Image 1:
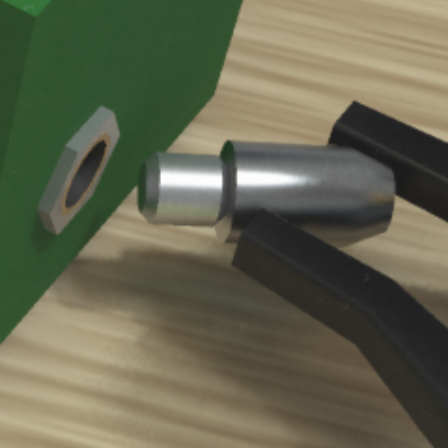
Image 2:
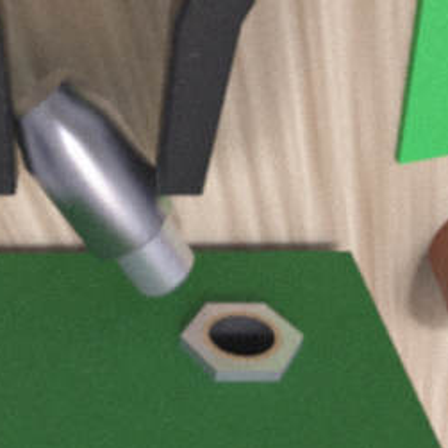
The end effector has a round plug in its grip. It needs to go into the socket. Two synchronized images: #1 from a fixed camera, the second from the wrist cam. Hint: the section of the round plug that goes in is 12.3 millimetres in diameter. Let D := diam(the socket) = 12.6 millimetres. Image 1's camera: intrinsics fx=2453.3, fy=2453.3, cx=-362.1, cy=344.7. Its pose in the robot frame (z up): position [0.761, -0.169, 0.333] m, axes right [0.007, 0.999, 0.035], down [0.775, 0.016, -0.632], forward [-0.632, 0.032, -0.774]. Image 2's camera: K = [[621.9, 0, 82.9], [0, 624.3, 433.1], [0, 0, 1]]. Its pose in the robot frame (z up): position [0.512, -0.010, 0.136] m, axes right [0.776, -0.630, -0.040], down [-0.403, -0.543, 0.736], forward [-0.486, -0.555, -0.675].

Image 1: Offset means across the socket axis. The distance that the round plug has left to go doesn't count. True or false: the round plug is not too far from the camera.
False

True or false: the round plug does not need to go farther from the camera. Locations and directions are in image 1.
True

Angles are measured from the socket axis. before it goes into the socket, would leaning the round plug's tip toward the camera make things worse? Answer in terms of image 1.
yes

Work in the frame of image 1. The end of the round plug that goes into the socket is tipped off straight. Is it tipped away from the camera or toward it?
toward
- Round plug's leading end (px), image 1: [142, 187]
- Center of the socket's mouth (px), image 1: [85, 174]
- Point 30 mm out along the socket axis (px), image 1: [248, 260]
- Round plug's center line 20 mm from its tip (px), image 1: [260, 193]
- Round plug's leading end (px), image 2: [170, 278]
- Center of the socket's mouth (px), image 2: [241, 335]
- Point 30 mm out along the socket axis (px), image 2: [271, 180]
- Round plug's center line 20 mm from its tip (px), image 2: [112, 198]
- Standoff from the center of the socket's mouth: 6 mm
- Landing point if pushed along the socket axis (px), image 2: [168, 302]
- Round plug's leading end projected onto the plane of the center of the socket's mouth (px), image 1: [113, 172]
